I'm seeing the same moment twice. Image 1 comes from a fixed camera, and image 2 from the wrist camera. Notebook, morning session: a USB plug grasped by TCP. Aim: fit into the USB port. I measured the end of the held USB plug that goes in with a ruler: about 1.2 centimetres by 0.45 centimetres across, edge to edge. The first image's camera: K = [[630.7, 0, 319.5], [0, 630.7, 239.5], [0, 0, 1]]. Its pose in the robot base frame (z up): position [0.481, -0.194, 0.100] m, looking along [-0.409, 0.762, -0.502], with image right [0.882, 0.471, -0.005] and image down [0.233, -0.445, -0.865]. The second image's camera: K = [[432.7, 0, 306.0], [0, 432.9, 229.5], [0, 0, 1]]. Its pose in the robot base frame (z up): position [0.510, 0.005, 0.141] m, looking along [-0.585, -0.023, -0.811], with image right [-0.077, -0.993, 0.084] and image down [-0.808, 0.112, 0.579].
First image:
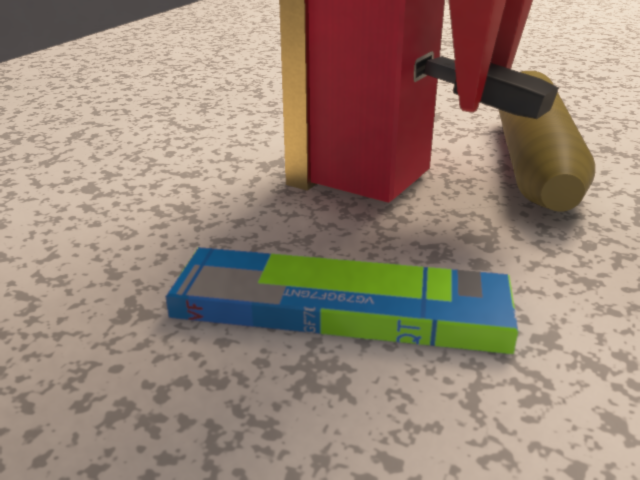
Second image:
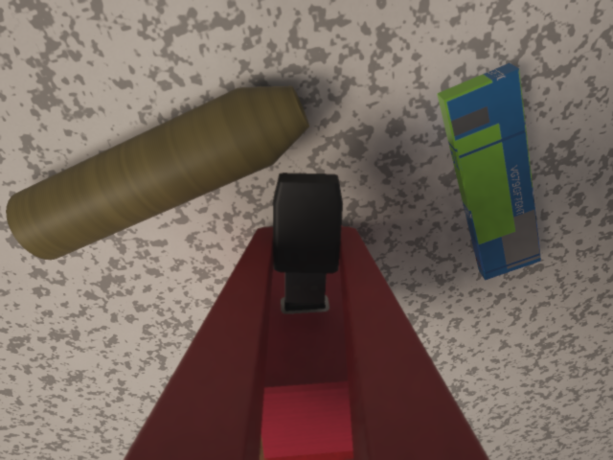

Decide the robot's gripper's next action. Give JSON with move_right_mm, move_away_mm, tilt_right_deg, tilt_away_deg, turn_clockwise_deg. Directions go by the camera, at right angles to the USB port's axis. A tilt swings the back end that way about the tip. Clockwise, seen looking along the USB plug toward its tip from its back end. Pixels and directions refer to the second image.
{"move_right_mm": 0.0, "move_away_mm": 0.9, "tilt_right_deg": -2, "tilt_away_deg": -9, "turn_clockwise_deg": -5}
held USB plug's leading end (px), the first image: x=432, y=64
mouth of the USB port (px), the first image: x=423, y=66
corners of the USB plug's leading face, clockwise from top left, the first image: x=426, y=60, x=442, y=55, x=438, y=69, x=423, y=74
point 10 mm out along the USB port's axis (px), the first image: x=452, y=70
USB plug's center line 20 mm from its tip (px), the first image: x=489, y=83
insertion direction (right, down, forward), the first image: [-0.84, -0.27, 0.46]
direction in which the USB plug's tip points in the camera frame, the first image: [-0.81, -0.41, 0.41]
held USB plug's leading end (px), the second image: x=304, y=299
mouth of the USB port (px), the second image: x=304, y=304
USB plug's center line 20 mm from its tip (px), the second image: x=306, y=241
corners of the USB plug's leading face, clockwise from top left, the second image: x=285, y=294, x=324, y=295, x=324, y=303, x=284, y=303
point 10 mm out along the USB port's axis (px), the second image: x=304, y=280
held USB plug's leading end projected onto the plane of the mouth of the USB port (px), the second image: x=304, y=306
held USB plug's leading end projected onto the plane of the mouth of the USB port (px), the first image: x=424, y=63

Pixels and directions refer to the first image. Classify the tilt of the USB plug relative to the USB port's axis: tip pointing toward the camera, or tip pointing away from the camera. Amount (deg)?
0 degrees

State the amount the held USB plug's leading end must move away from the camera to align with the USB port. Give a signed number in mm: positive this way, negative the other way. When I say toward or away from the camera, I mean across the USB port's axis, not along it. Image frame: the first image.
0

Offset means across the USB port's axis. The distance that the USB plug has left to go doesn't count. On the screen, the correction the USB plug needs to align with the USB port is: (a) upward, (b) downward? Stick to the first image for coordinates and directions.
(b) downward

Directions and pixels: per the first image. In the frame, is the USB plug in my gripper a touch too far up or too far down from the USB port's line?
up
